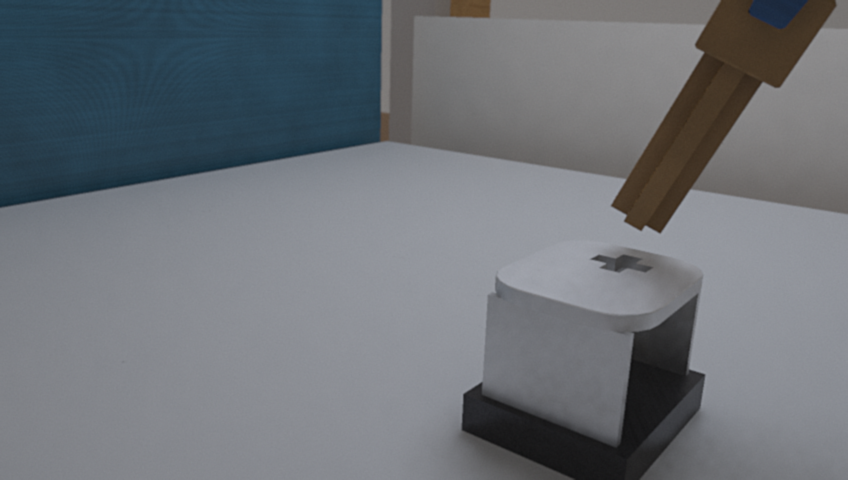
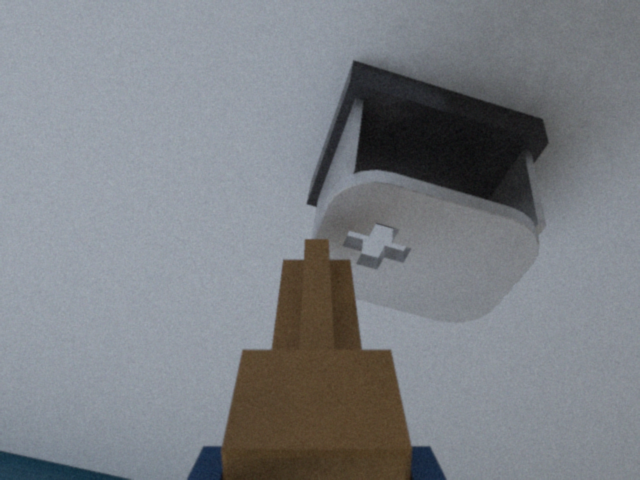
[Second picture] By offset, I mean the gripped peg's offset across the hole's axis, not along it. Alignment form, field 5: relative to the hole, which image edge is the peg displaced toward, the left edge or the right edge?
Left edge
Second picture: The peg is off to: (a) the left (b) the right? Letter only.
a
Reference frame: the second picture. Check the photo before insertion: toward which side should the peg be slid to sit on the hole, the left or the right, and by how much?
The right, 19 mm
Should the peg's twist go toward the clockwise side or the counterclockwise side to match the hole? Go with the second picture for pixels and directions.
clockwise
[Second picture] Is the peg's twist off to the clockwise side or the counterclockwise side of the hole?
counterclockwise
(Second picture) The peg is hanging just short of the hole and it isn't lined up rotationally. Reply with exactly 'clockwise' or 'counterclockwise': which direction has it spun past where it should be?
counterclockwise
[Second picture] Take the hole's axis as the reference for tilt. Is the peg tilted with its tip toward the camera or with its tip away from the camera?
It's tilted 25° with its tip away from the camera.
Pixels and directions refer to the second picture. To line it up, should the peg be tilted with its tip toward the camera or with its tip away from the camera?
Tilt it 25° with its tip toward the camera.
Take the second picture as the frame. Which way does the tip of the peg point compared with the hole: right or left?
Left
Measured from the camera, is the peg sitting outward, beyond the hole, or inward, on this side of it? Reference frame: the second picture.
Inward
